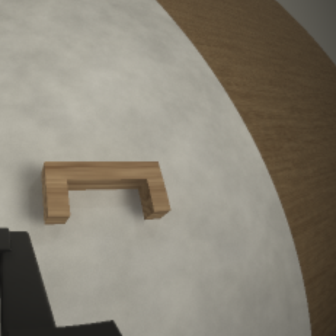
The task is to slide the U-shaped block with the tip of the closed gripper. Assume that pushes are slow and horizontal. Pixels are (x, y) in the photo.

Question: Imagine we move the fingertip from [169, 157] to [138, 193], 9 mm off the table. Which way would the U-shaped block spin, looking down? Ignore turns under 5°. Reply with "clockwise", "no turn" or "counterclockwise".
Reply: clockwise
